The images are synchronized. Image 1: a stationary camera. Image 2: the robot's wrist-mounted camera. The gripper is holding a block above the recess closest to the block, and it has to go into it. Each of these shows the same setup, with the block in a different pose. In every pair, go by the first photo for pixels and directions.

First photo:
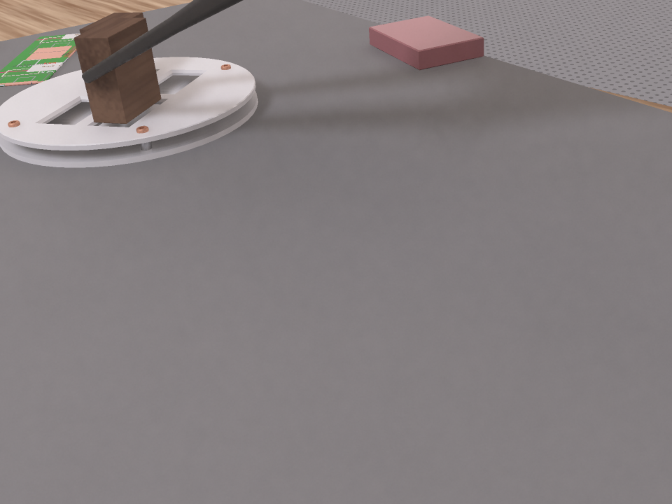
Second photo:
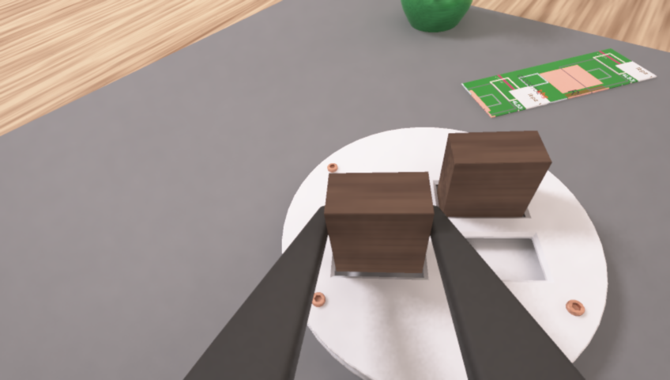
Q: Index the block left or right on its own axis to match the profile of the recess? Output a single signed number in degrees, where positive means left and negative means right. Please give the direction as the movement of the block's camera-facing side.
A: 0
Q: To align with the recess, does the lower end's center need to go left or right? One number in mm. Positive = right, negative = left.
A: 0.0
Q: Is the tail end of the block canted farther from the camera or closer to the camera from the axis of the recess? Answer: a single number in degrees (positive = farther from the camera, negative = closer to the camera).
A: 0
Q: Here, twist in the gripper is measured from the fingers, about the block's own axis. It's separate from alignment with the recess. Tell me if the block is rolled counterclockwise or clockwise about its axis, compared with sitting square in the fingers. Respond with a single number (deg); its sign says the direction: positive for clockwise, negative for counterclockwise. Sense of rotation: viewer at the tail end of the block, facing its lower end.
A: 0
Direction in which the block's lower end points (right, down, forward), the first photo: [0.08, 0.86, 0.50]

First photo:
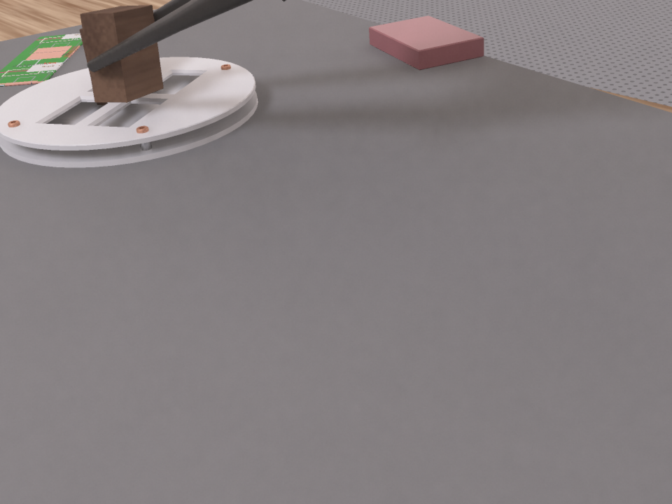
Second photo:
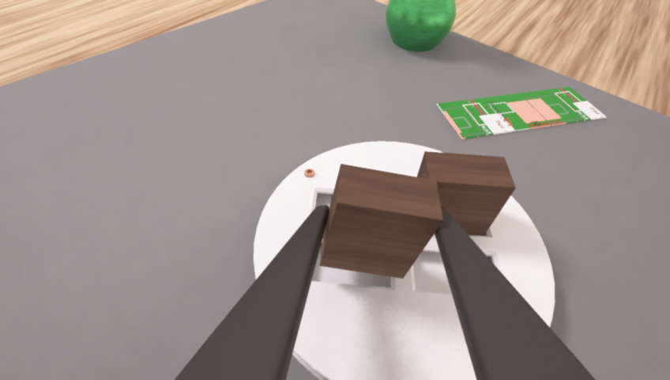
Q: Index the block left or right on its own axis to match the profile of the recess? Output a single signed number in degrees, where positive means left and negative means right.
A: 0
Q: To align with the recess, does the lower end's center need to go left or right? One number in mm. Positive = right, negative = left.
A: -2.1
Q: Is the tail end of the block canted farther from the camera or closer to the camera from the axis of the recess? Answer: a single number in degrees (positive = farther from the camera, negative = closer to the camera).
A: 7
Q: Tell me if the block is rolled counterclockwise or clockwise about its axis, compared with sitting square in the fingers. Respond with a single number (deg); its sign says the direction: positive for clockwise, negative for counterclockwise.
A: 0
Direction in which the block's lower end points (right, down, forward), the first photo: [0.06, 0.92, 0.38]

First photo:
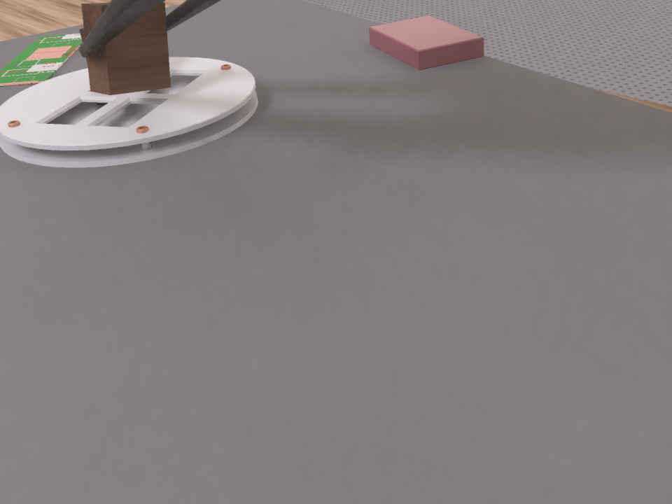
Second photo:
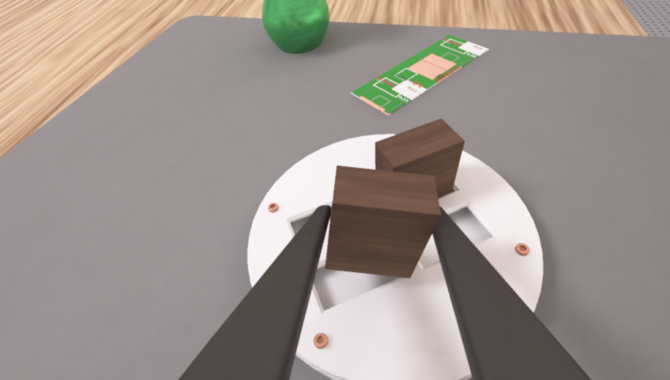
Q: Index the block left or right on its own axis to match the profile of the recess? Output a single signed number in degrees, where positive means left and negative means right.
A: -26
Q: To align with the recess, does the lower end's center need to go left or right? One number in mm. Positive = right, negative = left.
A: -3.1
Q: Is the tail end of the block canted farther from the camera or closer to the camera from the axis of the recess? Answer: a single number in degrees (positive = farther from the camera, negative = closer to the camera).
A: 9
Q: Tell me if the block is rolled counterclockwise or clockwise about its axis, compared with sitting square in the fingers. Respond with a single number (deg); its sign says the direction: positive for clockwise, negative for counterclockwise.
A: 0
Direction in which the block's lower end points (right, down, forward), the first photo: [0.00, 0.94, 0.34]

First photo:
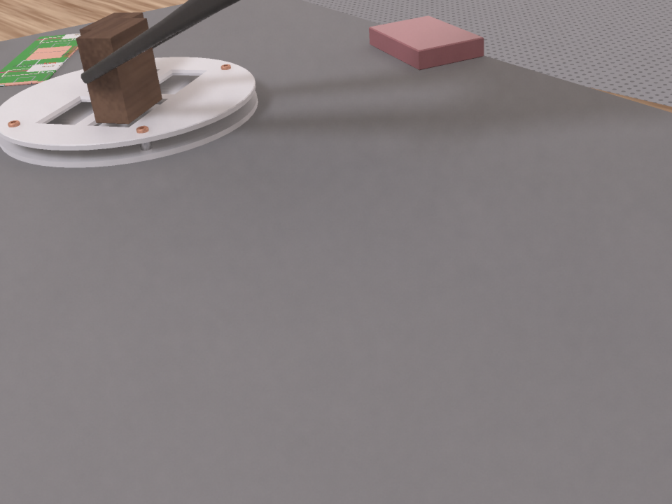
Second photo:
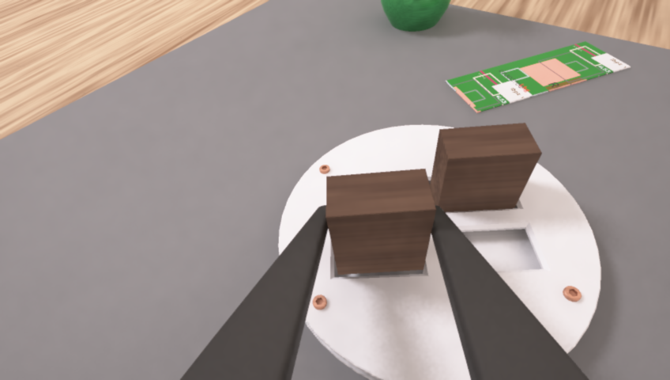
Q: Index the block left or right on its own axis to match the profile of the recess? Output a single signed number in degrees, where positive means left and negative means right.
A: 1
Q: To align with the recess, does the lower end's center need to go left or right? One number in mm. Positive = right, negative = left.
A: -0.6
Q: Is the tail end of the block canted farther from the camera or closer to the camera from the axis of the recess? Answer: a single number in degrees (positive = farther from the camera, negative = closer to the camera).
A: 0
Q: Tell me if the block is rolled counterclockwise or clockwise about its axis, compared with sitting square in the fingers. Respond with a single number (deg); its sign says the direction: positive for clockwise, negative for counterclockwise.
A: -5
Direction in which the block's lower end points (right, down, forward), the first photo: [0.08, 0.86, 0.50]
